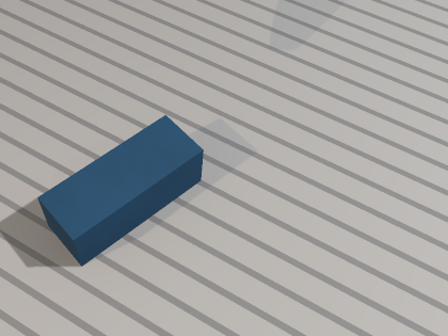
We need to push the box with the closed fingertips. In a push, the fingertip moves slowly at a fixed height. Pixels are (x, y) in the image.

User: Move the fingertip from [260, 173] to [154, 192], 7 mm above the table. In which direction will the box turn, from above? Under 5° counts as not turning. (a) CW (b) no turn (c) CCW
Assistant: c
